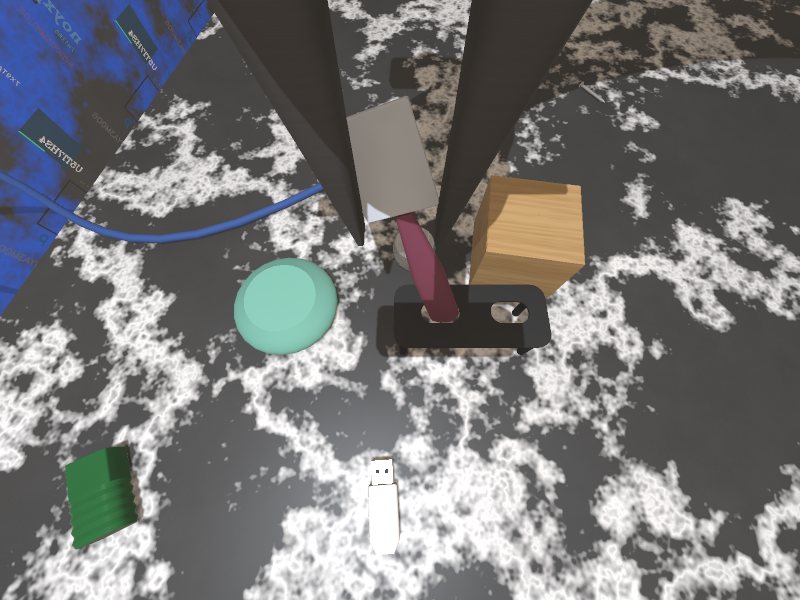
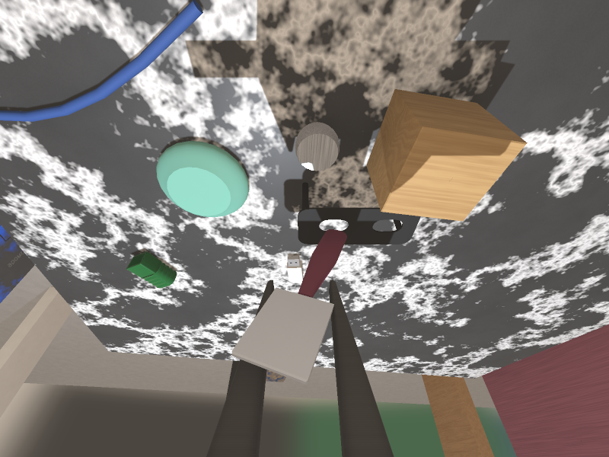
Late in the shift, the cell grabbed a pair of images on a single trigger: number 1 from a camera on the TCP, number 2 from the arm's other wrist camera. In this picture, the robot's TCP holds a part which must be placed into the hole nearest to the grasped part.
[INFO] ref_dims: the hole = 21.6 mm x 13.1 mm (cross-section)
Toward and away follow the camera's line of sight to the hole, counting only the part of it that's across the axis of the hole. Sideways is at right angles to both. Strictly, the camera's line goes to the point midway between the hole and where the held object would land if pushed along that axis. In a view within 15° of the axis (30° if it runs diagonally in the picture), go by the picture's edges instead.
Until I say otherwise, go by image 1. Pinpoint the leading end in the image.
(446, 318)
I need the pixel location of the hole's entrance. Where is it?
(440, 311)
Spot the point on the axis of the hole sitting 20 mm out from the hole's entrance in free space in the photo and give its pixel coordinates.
(445, 299)
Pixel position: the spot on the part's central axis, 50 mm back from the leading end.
(419, 253)
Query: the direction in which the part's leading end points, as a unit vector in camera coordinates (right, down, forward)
[0.33, 0.63, 0.70]
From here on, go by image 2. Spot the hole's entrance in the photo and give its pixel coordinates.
(333, 226)
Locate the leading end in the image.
(337, 232)
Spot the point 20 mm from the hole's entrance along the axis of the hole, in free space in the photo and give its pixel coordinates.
(336, 247)
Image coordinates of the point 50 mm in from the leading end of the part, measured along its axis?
(317, 270)
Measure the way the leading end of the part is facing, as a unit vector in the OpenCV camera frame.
[0.33, -0.40, 0.86]
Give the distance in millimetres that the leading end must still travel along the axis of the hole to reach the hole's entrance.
2.0 mm
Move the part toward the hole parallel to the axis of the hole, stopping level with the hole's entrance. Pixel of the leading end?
(337, 230)
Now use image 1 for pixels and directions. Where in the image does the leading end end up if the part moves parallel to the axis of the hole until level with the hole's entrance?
(445, 319)
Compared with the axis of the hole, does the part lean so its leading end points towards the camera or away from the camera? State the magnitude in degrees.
towards, 11 degrees
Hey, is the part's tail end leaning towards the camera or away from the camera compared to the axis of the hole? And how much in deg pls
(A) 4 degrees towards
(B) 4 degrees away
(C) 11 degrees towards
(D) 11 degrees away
D
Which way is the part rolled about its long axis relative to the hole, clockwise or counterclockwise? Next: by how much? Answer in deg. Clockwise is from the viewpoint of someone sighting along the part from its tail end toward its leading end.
0 degrees
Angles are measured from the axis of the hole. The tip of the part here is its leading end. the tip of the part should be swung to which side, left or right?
left
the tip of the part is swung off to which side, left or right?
right
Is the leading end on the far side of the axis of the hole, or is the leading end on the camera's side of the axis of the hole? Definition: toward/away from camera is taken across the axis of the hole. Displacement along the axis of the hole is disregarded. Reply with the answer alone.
camera's side
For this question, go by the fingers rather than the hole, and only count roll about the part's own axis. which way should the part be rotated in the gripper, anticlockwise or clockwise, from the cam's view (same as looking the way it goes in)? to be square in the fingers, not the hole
anticlockwise
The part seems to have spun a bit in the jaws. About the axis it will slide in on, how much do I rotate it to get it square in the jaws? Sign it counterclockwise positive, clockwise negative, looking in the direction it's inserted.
3°
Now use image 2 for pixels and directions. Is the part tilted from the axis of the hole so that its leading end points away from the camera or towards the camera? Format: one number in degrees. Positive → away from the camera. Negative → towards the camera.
+23
